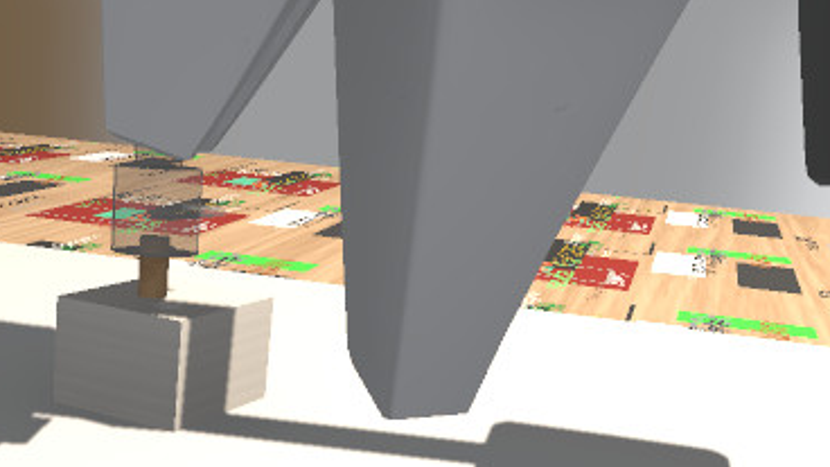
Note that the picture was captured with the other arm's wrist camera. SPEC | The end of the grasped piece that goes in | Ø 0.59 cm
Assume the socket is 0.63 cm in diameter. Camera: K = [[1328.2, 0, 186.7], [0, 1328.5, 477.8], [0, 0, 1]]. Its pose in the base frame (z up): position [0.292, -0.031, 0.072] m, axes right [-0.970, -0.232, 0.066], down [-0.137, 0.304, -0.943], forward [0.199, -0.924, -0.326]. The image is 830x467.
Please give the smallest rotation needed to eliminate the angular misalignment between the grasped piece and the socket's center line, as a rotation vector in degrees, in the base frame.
[-2, -1, 0]

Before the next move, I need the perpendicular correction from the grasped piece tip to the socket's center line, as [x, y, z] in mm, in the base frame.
[-4.0, 2.0, 0.0]

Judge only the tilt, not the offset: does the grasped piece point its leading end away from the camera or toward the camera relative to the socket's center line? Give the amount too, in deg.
toward, 3 degrees
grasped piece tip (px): (152, 296)
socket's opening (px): (169, 305)
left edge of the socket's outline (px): (153, 304)
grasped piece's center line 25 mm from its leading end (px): (158, 168)
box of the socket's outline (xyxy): [153, 302, 184, 309]
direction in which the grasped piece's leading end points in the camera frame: [-0.06, 0.96, 0.28]
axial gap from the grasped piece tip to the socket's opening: 1.2 mm
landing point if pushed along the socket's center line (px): (152, 301)
